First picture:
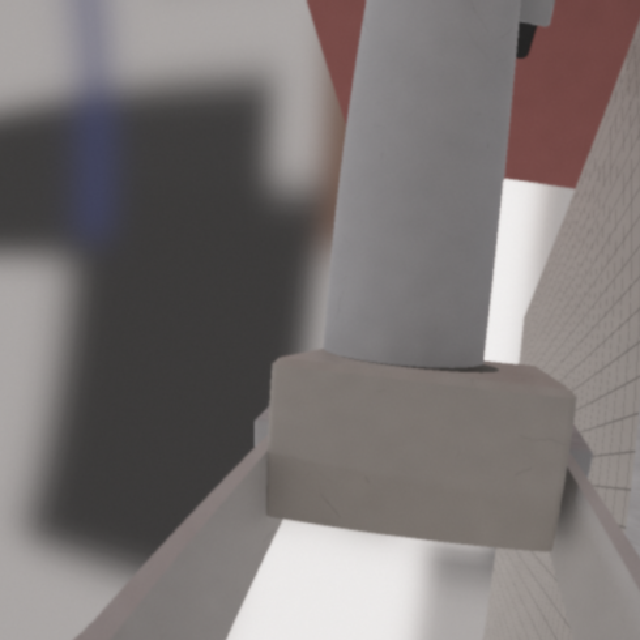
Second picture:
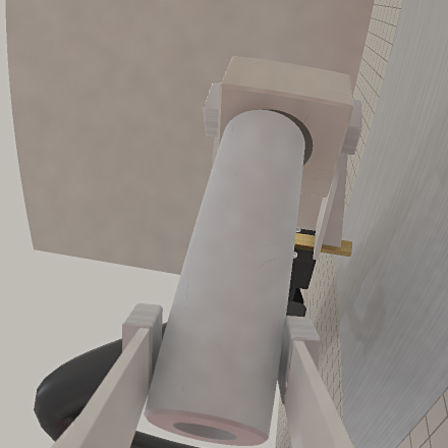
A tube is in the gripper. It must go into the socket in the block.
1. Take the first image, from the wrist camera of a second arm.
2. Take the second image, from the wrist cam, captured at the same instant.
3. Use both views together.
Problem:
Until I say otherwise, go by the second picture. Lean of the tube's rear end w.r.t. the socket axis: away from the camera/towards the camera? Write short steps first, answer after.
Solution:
If it were straight, the tube would be seen about 36° from end-on
It's seen about 39° from end-on
Its rear end leans 39 - 36 = 3° away from the camera, so its tip points towards the camera
=> Away
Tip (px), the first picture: [403, 353]
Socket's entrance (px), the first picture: [417, 360]
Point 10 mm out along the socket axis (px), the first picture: [422, 317]
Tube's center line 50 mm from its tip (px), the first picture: [426, 141]
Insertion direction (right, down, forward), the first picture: [-0.11, 0.99, 0.10]
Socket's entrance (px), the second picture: [271, 144]
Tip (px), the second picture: [263, 143]
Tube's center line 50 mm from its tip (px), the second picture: [246, 226]
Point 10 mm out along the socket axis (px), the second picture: [269, 157]
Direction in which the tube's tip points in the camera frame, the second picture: [0.17, -0.85, 0.50]
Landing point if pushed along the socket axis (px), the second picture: [264, 141]
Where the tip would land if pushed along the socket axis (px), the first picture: [403, 358]
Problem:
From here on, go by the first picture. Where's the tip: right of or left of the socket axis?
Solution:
Left
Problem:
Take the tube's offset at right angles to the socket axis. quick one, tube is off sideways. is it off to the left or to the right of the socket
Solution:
to the left
